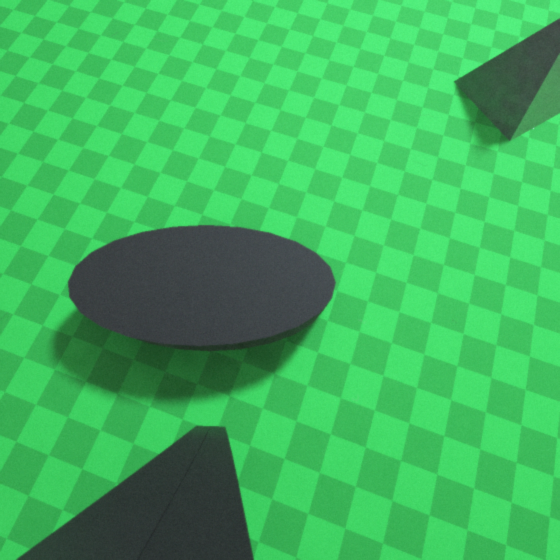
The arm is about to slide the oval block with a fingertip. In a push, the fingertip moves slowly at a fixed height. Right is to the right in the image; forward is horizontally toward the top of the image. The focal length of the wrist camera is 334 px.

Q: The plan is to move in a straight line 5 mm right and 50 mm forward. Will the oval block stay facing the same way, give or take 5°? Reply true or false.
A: false

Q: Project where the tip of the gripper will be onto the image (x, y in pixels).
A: (233, 282)

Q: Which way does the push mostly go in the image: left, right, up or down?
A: up

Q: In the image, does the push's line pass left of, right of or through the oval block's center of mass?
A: Right of it
